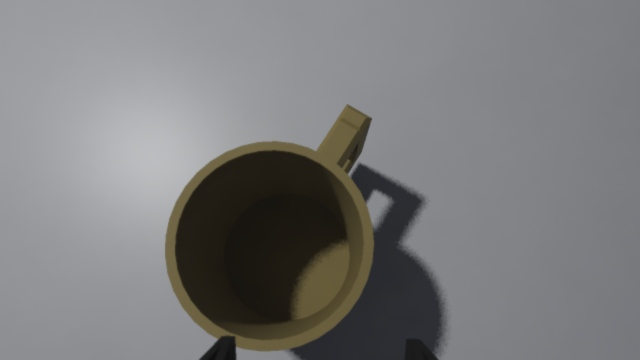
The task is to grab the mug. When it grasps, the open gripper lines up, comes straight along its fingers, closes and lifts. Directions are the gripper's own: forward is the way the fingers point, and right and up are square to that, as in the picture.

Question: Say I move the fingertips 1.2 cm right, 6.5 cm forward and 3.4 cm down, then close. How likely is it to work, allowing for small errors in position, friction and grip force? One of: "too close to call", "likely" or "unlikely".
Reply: unlikely

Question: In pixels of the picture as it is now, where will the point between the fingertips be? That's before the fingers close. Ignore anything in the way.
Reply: [347, 317]
